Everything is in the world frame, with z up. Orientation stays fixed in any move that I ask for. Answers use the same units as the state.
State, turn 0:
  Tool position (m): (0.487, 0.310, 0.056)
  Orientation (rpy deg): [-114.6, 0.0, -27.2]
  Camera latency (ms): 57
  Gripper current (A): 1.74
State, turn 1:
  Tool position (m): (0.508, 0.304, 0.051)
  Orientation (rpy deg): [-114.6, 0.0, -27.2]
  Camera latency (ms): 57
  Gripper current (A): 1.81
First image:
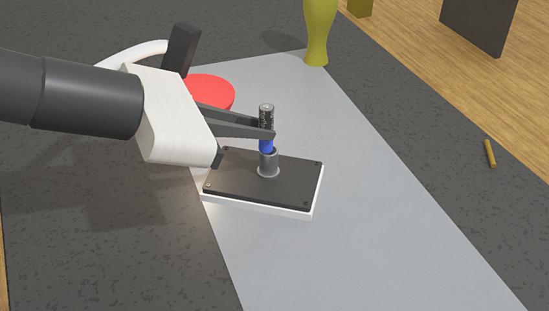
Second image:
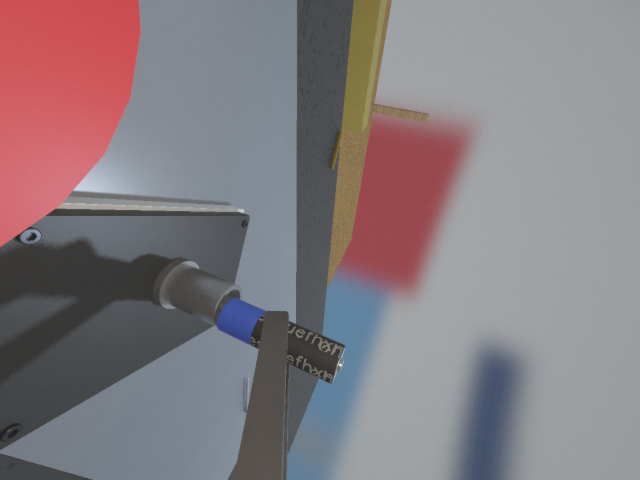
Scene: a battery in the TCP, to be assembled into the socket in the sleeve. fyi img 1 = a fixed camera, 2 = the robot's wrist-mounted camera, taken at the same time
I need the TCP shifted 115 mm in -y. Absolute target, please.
(0.508, 0.189, 0.051)
